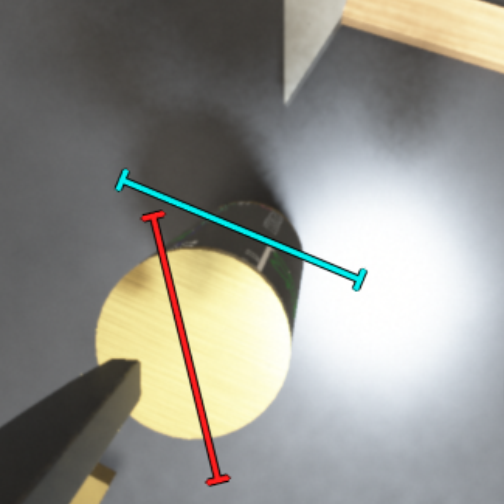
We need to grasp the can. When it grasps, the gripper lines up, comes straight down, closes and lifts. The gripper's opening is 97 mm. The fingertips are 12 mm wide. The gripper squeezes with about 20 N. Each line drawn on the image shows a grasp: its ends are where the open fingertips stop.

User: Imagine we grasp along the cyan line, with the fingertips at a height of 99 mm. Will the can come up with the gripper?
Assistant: No.
